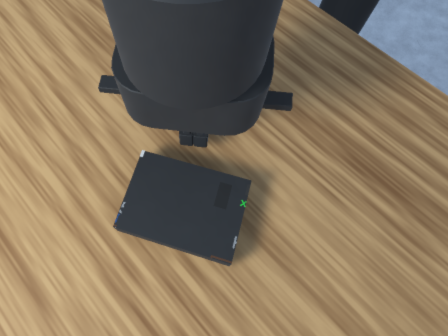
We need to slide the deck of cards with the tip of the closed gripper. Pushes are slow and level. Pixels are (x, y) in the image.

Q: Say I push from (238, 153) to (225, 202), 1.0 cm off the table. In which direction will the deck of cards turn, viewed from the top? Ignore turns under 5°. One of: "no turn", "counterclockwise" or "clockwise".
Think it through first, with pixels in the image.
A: In the image, it goes mostly down.
The center of mass is at (183, 205).
The push's line passes right of the center of mass.
Pushing down, right of the center of mass, turns it clockwise.
Answer: clockwise
